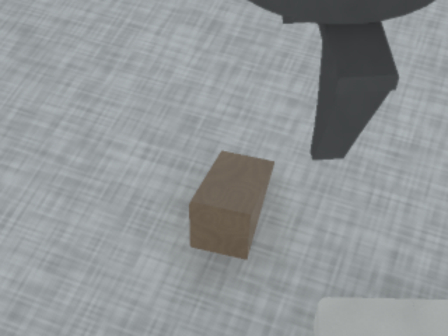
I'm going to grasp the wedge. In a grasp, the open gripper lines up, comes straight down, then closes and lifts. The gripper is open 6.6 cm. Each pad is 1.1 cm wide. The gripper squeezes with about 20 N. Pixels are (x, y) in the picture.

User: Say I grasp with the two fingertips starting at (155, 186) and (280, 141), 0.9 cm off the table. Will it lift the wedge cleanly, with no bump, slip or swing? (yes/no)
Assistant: no
